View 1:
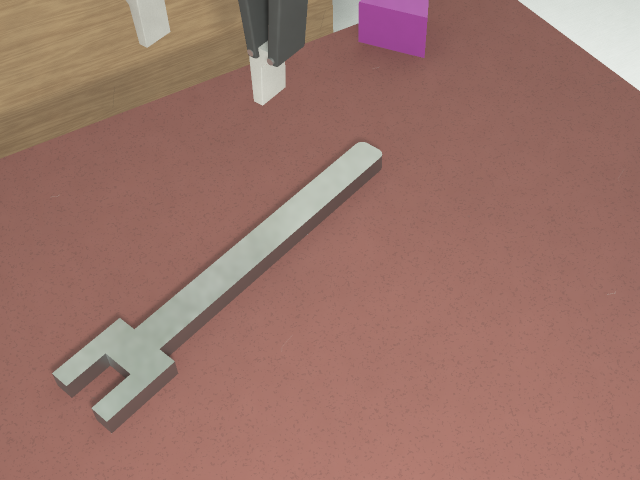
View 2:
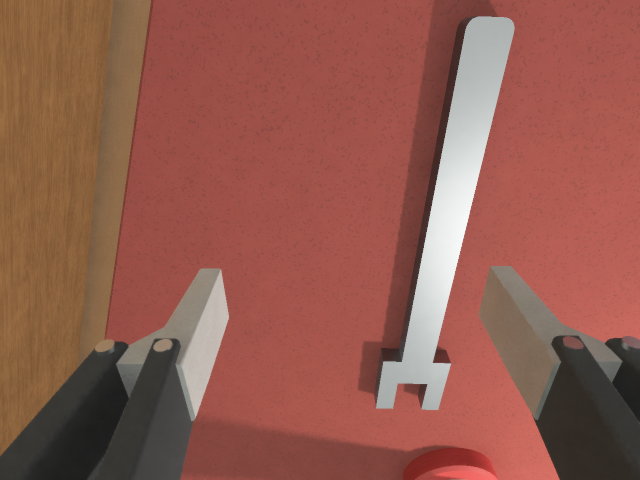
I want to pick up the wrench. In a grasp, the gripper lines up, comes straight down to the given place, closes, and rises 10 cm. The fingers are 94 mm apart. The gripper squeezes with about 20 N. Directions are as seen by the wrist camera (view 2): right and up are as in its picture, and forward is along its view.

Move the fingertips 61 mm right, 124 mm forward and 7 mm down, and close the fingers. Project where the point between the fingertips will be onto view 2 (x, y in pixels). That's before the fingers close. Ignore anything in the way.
[427, 278]

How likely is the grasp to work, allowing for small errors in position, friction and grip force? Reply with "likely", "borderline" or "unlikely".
likely
